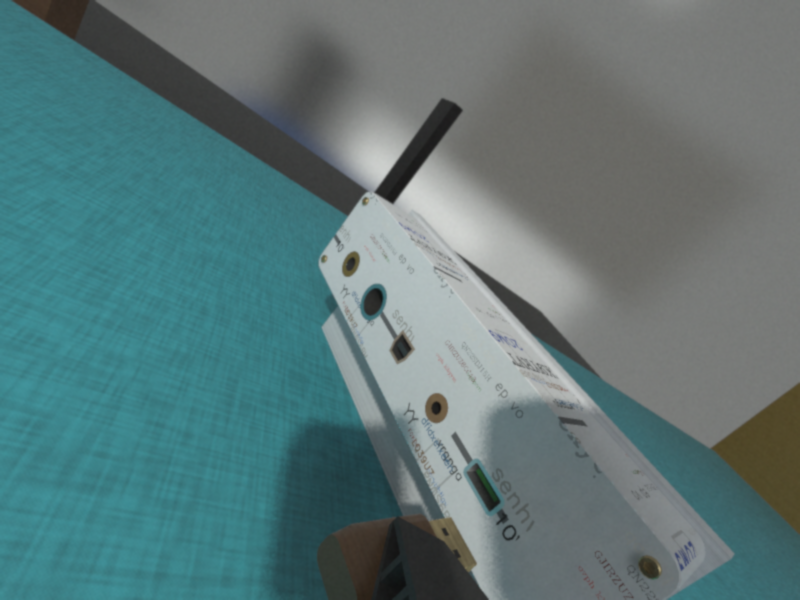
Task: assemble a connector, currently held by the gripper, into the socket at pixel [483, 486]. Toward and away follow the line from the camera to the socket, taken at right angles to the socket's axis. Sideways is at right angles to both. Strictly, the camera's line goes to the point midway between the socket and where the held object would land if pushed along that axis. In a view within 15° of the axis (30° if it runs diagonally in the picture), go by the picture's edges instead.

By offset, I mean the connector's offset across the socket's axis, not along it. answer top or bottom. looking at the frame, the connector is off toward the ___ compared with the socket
bottom

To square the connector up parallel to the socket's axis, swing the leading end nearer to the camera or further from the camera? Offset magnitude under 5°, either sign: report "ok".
ok

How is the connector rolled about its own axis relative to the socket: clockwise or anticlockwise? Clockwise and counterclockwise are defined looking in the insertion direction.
anticlockwise

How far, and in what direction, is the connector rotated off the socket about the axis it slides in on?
3 degrees counterclockwise

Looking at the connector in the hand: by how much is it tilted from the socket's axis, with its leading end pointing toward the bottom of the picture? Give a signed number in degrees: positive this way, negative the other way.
0
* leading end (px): (458, 544)
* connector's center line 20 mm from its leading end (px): (405, 558)
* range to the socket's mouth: 13.0 cm
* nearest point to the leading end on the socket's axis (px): (454, 489)
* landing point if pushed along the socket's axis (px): (487, 536)
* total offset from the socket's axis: 13 mm
